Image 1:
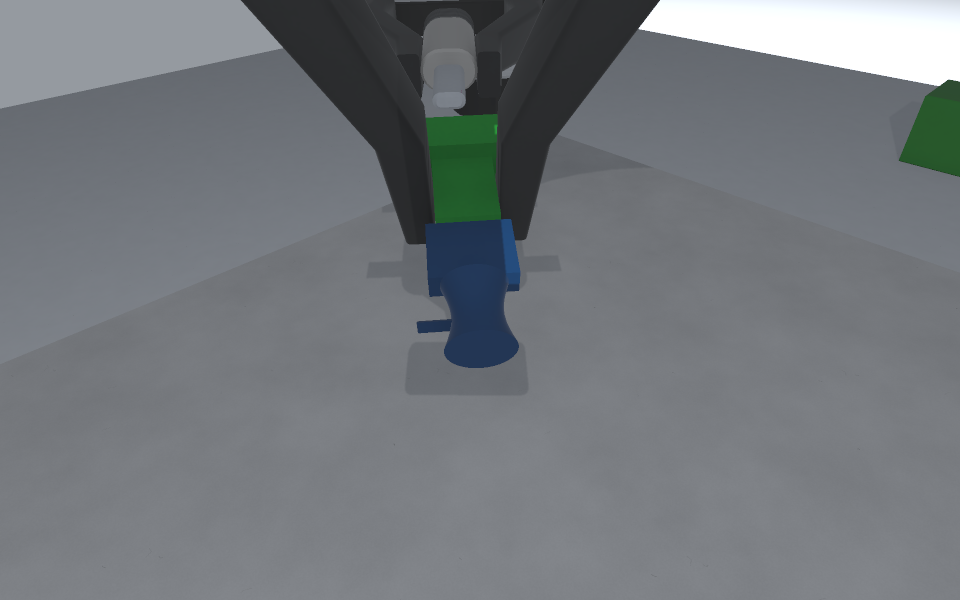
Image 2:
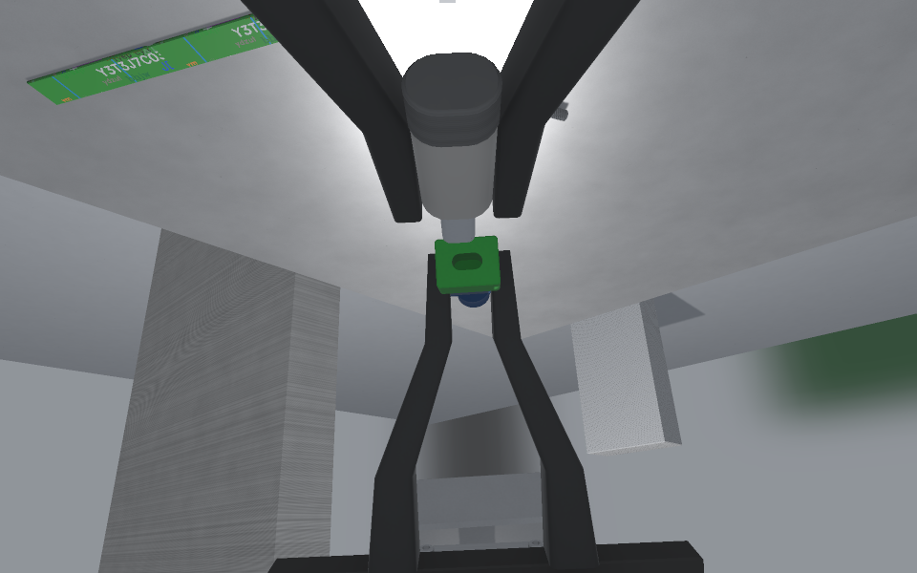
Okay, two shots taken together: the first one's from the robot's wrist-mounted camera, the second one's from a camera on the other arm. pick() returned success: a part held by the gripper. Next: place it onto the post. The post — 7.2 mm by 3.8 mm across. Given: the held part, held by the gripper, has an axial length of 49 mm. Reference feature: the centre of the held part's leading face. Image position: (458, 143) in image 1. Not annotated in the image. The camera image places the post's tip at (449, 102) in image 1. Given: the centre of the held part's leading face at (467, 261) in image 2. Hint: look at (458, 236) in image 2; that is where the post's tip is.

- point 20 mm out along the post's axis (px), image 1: (449, 144)
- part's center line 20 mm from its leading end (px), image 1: (466, 212)
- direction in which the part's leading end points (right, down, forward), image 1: [-0.09, -0.76, 0.64]
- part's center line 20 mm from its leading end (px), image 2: (470, 276)
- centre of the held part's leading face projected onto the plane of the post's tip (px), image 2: (466, 231)
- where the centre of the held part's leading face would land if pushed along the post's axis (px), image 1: (457, 106)
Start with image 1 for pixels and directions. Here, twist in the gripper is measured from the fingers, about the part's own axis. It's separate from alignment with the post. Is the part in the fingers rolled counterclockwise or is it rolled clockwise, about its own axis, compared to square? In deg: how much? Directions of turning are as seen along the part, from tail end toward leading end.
1° clockwise
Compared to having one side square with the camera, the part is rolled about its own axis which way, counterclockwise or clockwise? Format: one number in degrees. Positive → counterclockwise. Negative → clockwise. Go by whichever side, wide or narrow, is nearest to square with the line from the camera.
-4
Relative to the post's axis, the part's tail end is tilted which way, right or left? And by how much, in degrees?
3° right
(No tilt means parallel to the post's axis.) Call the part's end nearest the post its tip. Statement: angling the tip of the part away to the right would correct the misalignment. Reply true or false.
true
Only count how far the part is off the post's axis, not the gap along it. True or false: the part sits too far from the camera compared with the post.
True
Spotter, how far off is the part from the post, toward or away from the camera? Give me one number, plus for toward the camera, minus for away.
-1.0 mm
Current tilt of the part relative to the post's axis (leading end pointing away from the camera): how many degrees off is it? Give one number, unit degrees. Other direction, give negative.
-9
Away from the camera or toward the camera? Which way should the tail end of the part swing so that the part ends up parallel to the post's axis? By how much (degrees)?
9° toward
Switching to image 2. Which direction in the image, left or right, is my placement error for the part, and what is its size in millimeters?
Right, 1.8 mm
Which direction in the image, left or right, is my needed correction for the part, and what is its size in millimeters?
Left, 1.8 mm
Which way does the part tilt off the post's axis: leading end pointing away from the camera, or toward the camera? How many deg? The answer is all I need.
9° toward
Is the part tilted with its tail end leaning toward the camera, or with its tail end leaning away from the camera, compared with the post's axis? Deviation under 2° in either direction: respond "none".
away
